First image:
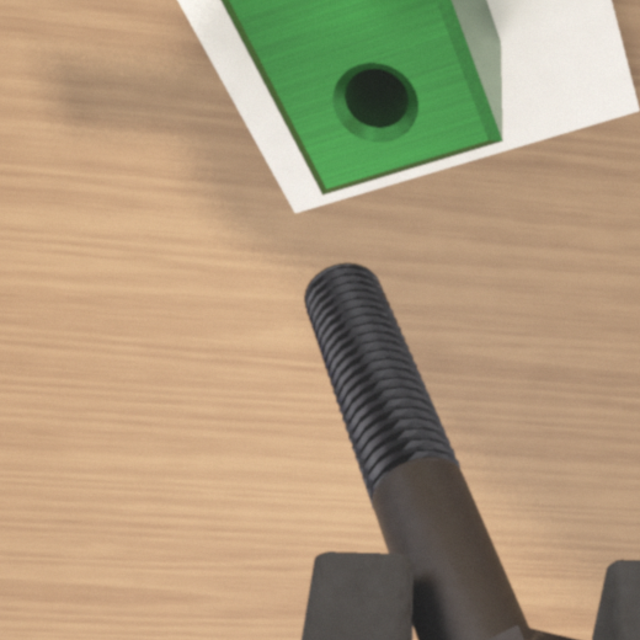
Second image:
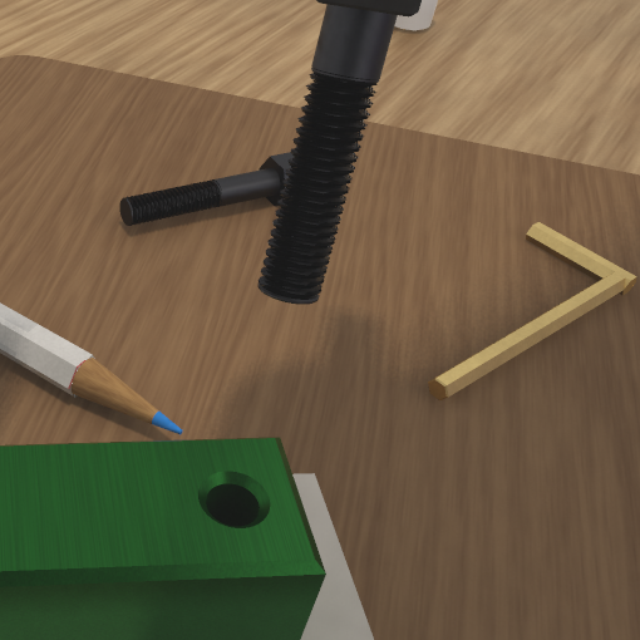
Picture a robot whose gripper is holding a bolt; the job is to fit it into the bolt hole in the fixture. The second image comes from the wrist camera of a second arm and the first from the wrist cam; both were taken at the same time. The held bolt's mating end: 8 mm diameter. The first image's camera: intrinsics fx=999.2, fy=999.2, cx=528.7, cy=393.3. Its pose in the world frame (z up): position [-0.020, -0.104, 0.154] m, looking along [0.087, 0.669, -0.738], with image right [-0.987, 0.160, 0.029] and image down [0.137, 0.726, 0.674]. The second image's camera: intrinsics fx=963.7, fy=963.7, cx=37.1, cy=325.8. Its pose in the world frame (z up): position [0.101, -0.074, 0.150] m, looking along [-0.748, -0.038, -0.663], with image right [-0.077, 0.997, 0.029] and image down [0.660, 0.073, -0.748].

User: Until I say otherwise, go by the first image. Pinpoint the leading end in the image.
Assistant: (342, 293)

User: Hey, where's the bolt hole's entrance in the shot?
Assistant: (375, 103)

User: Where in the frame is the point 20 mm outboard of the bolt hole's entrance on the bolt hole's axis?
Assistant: (361, 183)

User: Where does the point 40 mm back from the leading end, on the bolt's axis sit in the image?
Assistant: (467, 617)

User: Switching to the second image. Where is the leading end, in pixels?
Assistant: (287, 293)

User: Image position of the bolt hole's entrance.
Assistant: (234, 499)

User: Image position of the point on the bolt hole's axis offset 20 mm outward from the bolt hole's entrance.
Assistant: (257, 409)

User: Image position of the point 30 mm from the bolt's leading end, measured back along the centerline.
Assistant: (351, 50)

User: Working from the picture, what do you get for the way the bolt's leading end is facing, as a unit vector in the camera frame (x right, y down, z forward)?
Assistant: [-0.14, 0.91, 0.39]

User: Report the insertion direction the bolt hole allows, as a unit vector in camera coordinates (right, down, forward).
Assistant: [-0.03, 0.75, 0.66]

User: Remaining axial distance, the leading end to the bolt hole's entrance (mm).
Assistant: 41 mm

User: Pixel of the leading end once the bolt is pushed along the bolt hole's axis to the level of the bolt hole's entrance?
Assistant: (234, 498)

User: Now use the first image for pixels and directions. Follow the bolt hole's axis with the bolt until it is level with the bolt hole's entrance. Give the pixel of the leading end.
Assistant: (376, 103)

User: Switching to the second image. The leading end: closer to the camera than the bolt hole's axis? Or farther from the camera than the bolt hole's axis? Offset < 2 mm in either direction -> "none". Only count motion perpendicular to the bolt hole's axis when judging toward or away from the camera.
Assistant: none
